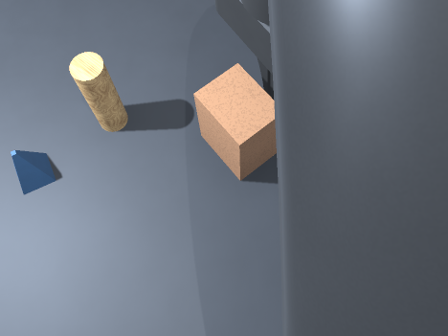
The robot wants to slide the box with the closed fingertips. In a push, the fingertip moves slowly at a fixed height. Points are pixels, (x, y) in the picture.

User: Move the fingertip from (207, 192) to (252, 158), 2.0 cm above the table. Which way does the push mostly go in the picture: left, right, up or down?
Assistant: right

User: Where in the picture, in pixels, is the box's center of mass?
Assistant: (239, 124)

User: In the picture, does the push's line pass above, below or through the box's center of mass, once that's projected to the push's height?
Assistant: Below it

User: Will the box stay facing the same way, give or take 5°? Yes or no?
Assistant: No
